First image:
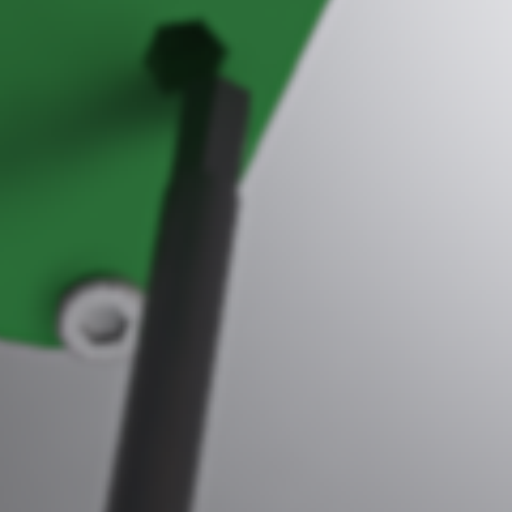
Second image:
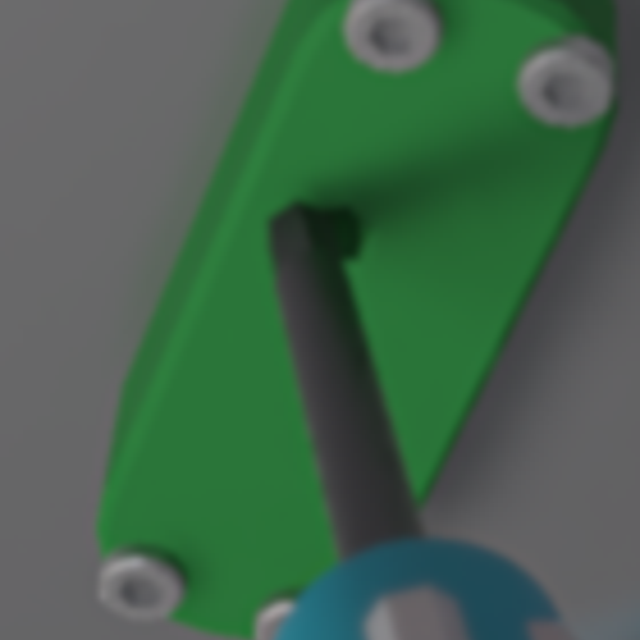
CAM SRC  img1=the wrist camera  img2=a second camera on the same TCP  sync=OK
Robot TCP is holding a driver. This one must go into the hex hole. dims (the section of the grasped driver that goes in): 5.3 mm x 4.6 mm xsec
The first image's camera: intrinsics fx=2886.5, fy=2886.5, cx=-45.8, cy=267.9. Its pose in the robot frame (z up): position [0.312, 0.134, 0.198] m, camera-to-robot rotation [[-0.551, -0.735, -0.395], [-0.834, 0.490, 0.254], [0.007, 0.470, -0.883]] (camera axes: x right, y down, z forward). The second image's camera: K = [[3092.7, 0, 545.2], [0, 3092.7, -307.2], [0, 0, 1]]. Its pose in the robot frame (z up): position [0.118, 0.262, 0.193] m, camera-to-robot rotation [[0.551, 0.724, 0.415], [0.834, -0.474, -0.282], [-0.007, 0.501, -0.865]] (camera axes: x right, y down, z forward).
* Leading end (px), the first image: [218, 99]
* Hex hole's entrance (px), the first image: [183, 56]
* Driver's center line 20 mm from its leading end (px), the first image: [183, 306]
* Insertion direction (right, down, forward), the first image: [-0.01, -0.47, 0.88]
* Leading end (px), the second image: [298, 231]
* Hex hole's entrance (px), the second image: [332, 237]
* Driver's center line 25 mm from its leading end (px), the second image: [335, 372]
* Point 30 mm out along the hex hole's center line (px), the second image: [302, 533]
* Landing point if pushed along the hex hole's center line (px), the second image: [300, 213]
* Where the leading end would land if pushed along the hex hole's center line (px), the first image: [216, 86]
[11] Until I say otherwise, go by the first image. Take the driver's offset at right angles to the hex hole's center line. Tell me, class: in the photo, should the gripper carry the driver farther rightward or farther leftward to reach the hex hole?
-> It should carry it farther leftward.
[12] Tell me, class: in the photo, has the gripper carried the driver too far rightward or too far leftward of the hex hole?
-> It has carried it too far rightward.
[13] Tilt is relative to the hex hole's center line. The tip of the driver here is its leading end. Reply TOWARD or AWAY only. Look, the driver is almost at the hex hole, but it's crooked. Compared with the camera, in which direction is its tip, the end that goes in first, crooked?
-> TOWARD
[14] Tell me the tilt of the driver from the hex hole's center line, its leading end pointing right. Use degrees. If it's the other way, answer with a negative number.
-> 14
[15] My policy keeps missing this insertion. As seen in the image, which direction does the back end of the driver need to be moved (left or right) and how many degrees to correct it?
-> Right, 14 degrees
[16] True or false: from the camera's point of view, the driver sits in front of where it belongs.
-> False
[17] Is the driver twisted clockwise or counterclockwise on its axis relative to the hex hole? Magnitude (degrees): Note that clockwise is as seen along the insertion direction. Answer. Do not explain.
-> Counterclockwise, 21°
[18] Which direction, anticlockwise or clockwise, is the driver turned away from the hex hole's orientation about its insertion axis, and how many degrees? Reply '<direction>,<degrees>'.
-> anticlockwise,21
